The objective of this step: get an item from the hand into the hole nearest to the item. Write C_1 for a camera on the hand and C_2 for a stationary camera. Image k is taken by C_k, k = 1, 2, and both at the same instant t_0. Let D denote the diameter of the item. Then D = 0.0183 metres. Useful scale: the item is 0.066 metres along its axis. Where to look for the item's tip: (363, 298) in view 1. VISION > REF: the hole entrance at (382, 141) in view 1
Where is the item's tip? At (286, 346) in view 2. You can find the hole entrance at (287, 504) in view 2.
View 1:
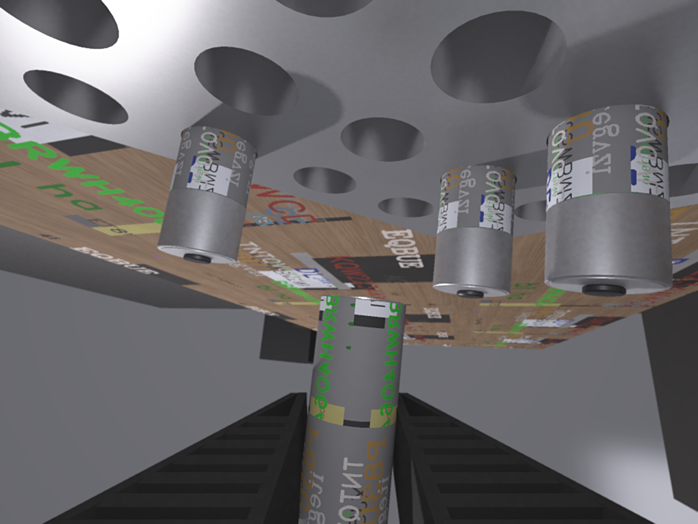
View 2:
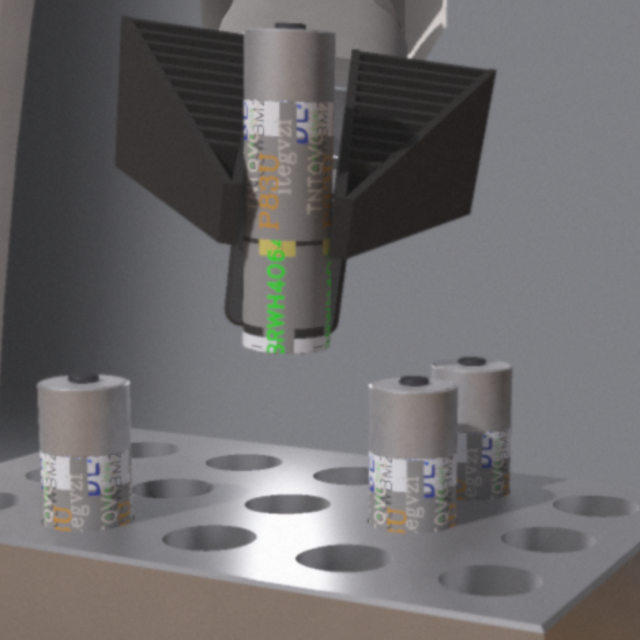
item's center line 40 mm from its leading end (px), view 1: (343, 497)
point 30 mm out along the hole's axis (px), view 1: (367, 272)
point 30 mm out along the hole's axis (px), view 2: (286, 368)
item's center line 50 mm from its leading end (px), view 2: (289, 105)
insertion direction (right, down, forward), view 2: [-0.01, 0.98, 0.18]
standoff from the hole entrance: 35.3 mm
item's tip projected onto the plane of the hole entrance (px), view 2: (287, 507)
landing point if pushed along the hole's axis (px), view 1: (381, 148)
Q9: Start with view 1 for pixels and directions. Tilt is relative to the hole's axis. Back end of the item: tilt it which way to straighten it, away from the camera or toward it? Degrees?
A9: Toward the camera, 3°
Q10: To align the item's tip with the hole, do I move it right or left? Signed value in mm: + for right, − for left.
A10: 0.1
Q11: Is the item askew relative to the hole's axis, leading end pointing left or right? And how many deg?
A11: left, 1°
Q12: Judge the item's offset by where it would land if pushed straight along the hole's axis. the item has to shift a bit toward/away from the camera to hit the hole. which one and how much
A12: toward, 3.0 mm
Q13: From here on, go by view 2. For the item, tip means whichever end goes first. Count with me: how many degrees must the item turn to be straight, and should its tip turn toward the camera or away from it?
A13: 3 degrees, toward the camera.
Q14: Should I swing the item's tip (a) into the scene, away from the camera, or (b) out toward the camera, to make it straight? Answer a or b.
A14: b
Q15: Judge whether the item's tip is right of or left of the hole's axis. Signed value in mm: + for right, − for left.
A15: -0.1
